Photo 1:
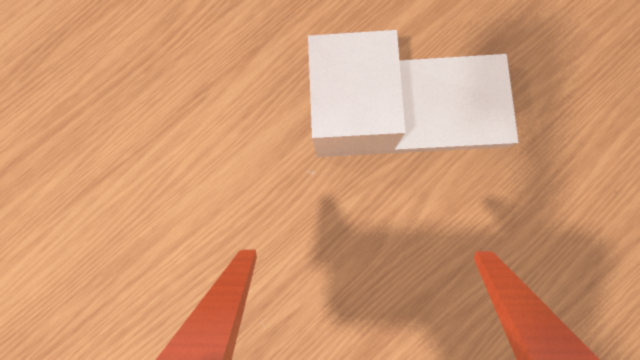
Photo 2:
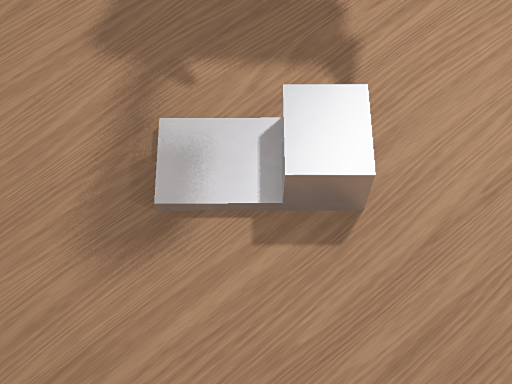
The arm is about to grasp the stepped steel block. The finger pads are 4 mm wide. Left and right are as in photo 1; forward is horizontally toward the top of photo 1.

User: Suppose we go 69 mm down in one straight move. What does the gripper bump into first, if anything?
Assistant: Nothing
